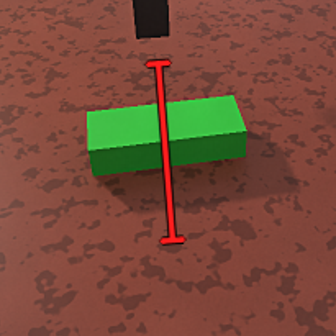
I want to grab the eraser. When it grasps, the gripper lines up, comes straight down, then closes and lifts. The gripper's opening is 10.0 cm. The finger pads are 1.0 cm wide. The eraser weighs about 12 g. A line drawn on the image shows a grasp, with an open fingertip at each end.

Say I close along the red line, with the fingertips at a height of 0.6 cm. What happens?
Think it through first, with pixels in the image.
Open fingertips: (158, 63) and (172, 240)
Way in: clear.
The fingers overlap it by 0.6 cm from their tips.
Width at the pads: 2.2 cm
Once gripped, the pads press on it head-on.
Weight: about 12 g
Center of mass: (165, 134), 0.1 cm horizontally from the middle of where it's gripped
The pads can hold that.
Answer: It's held firmly, and lifts cleanly.
